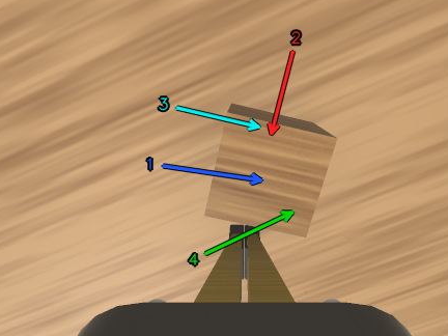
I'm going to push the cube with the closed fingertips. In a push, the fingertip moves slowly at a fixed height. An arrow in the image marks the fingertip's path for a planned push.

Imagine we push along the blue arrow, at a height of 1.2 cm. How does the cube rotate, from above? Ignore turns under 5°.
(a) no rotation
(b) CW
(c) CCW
c
